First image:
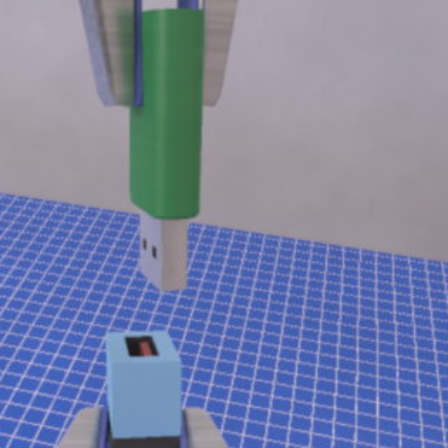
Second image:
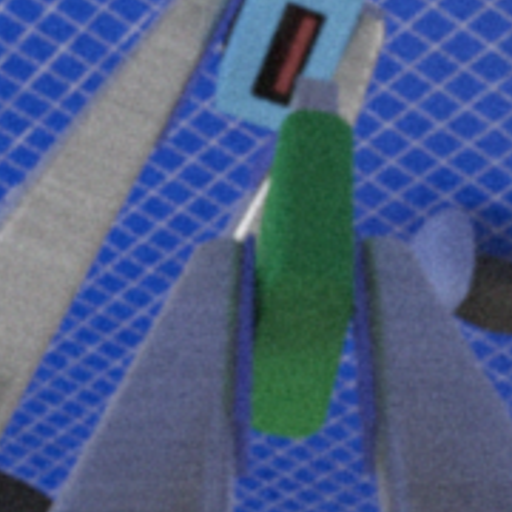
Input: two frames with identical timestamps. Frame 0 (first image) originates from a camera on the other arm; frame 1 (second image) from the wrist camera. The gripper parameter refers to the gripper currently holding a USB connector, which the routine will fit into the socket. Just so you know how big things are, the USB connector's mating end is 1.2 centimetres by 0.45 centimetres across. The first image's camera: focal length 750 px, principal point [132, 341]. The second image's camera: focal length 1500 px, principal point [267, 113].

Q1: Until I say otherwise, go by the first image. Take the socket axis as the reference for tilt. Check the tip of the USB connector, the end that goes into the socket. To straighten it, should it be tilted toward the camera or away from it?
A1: Toward the camera
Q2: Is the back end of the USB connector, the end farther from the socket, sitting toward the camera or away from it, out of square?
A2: Toward the camera
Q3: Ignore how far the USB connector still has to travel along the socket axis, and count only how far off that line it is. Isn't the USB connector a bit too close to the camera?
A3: Yes
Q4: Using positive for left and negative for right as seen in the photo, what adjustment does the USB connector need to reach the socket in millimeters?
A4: +4 mm
